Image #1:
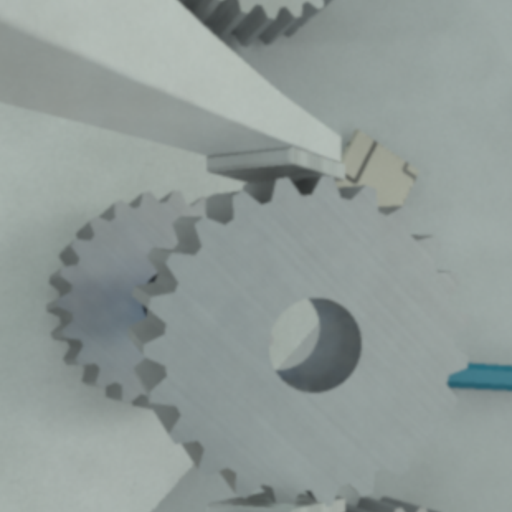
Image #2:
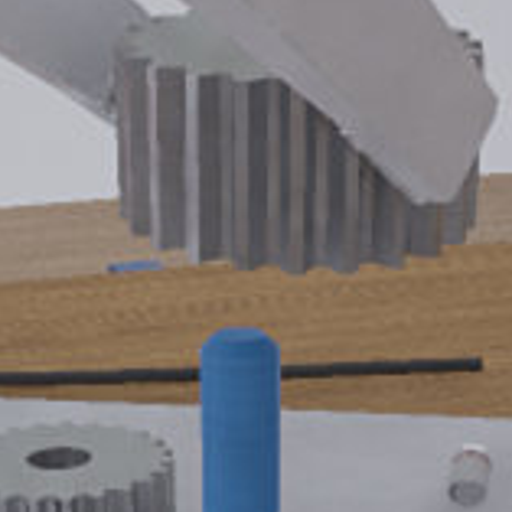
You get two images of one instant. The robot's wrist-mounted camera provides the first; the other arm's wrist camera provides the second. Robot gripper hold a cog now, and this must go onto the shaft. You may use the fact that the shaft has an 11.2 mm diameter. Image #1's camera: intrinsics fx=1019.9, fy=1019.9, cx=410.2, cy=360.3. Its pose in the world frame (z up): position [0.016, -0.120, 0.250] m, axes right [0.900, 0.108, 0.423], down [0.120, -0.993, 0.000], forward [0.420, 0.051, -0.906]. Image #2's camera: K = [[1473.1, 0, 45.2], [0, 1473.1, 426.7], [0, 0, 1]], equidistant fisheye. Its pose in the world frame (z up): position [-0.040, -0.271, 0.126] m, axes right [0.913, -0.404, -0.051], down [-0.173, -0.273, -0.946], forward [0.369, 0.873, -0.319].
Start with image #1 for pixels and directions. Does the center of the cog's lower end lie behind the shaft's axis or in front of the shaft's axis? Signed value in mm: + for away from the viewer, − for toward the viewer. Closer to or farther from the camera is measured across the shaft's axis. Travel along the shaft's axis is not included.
+2.8
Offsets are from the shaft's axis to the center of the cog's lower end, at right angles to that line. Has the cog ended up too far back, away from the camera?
Yes
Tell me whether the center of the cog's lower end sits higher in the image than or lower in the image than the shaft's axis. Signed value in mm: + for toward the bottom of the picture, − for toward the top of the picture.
+8.3
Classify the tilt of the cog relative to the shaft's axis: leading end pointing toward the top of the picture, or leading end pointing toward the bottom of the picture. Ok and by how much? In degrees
up, 7°
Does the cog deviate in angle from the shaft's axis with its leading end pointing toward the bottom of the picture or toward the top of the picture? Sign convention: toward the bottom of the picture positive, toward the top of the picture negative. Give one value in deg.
-7
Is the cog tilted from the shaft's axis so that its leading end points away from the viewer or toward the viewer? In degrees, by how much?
away, 6°
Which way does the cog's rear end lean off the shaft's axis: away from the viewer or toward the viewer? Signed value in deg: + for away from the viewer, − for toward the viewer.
-6
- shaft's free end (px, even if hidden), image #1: (224, 288)
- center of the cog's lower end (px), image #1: (278, 328)
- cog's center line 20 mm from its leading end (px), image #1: (310, 343)
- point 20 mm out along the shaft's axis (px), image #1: (256, 280)
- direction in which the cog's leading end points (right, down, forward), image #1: [-0.35, -0.13, 0.93]
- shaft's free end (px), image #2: (239, 333)
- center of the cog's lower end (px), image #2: (297, 209)
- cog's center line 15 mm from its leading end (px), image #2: (298, 100)
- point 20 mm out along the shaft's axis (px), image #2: (236, 191)
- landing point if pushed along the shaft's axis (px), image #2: (298, 339)
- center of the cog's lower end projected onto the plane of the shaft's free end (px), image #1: (248, 331)
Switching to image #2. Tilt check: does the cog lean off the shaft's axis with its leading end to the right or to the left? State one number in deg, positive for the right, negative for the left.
-1
